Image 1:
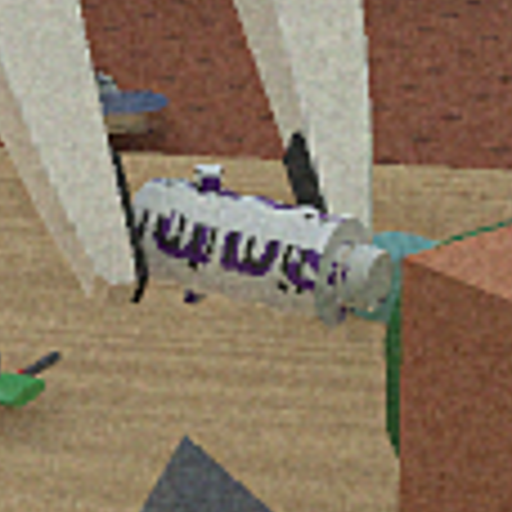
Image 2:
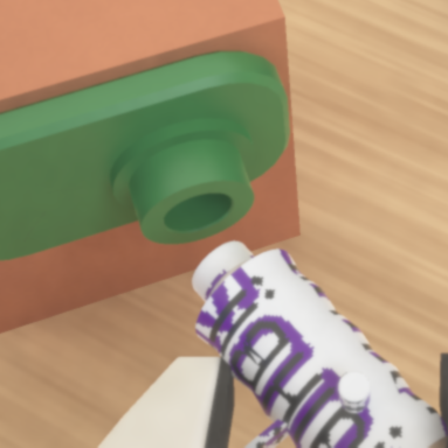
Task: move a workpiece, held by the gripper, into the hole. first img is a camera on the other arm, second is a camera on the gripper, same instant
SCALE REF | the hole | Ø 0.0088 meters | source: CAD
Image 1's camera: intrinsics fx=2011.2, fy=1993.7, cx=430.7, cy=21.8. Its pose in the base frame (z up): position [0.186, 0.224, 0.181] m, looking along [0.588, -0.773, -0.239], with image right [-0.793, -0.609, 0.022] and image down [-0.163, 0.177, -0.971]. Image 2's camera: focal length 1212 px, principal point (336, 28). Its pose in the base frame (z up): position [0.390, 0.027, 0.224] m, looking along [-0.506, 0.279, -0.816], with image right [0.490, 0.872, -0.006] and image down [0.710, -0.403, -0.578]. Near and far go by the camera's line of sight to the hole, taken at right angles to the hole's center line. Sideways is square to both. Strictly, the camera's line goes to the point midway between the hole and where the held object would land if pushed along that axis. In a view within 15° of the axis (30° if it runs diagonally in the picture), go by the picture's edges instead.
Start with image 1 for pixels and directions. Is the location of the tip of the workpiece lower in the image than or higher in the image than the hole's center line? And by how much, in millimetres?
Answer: 3.3 mm higher
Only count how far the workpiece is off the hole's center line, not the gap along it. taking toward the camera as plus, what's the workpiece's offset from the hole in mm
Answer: +2.0 mm
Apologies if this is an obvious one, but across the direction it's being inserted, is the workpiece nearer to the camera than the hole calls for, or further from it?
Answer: nearer
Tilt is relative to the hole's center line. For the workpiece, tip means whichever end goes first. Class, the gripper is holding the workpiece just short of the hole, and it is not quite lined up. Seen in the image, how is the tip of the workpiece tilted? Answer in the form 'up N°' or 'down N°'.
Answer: up 9°
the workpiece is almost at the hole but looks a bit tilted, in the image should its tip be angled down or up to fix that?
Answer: its tip should be angled down.
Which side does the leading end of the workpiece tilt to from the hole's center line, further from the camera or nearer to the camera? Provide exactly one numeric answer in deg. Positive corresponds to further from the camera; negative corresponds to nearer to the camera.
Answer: 20
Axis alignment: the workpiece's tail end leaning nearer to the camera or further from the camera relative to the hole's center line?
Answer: nearer
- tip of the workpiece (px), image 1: (379, 280)
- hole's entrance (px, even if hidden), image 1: (429, 332)
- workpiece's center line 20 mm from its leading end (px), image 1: (238, 247)
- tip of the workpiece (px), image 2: (217, 264)
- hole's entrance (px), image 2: (198, 213)
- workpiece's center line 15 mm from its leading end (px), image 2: (298, 355)
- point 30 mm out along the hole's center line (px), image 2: (272, 442)
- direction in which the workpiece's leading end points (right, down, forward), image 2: [-0.66, -0.59, 0.47]
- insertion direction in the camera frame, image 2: [-0.34, -0.77, 0.55]
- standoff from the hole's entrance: 9.2 mm
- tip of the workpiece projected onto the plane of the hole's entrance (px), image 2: (195, 198)
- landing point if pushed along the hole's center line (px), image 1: (430, 302)
